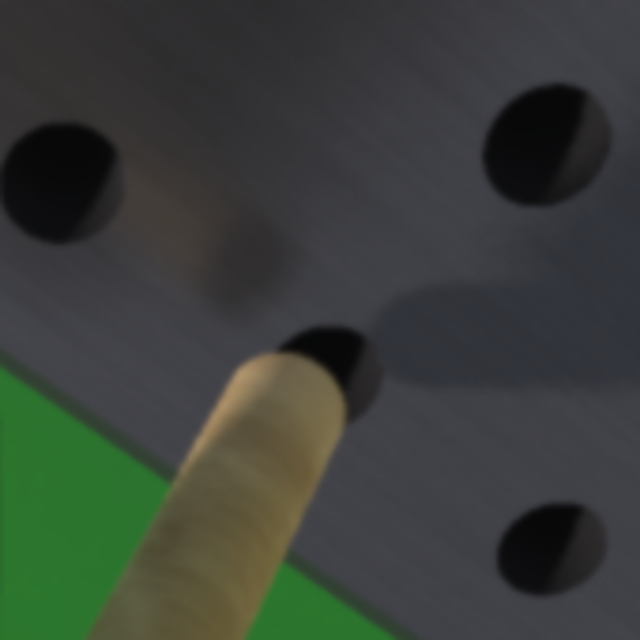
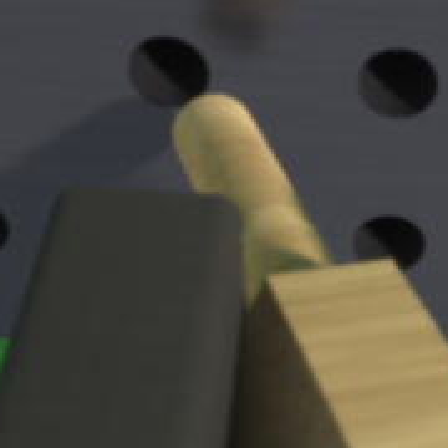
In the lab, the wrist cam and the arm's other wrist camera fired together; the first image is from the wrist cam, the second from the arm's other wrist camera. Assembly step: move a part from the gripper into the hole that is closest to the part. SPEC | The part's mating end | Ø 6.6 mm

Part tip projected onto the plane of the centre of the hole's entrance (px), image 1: (268, 335)
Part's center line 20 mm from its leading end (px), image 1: (187, 598)
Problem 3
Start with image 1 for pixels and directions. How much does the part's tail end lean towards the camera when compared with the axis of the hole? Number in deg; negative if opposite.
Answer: 7.8
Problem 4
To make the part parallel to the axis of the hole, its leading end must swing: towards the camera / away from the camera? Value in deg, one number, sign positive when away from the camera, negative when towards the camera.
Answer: -7.8
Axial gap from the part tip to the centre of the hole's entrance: 8 mm
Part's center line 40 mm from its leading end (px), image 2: (341, 380)
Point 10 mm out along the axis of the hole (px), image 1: (349, 468)
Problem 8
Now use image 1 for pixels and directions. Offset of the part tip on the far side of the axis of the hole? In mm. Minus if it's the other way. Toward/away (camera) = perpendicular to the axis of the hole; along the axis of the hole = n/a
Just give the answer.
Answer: -4
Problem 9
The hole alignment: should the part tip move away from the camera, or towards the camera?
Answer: Away
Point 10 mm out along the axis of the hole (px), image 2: (153, 140)
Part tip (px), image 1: (286, 406)
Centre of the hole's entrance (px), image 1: (323, 379)
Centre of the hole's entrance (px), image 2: (168, 72)
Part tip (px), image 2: (212, 131)
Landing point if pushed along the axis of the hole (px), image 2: (221, 76)
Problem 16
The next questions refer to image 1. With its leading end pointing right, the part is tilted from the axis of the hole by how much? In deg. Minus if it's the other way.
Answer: 19.8
